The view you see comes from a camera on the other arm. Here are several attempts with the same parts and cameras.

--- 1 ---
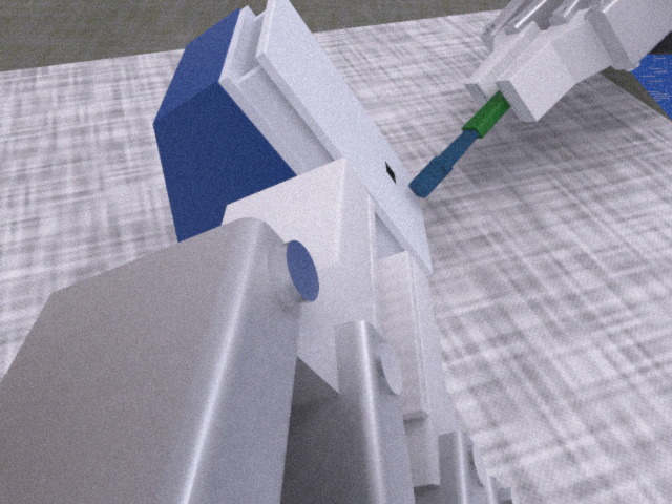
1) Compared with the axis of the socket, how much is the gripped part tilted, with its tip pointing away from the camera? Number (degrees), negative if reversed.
-29
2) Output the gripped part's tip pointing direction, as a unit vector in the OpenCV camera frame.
[-0.68, 0.72, -0.13]

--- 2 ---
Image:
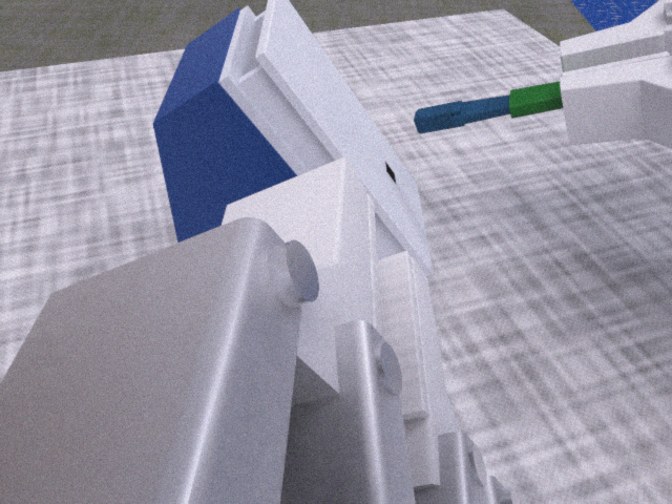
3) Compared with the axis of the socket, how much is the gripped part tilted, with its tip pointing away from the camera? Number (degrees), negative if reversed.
8
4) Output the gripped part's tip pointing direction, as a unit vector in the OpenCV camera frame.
[-0.90, 0.09, 0.43]

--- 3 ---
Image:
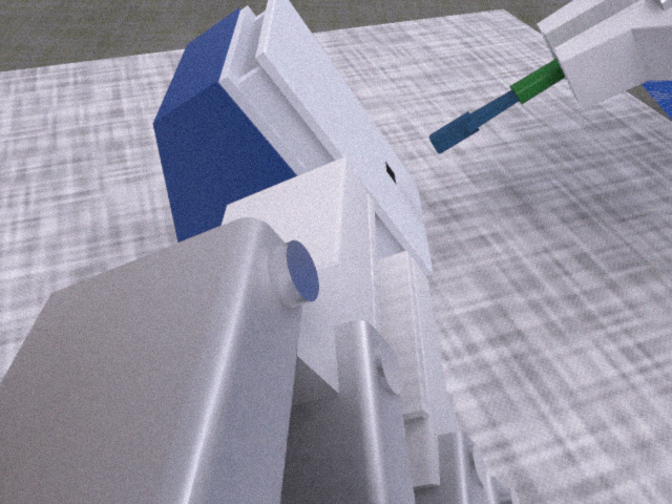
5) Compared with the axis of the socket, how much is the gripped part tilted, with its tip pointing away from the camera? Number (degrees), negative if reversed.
-5
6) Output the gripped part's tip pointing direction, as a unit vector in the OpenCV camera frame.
[-0.83, 0.49, 0.28]

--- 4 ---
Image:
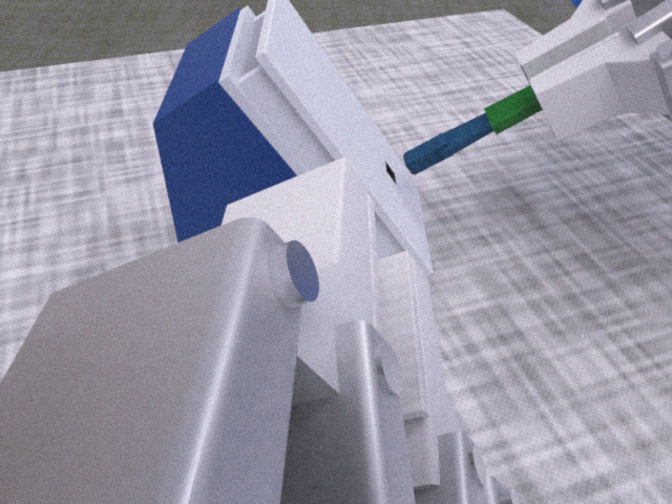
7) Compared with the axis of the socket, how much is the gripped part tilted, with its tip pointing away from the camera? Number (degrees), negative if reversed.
0
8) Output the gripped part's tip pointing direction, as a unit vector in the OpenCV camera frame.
[-0.84, 0.42, 0.36]
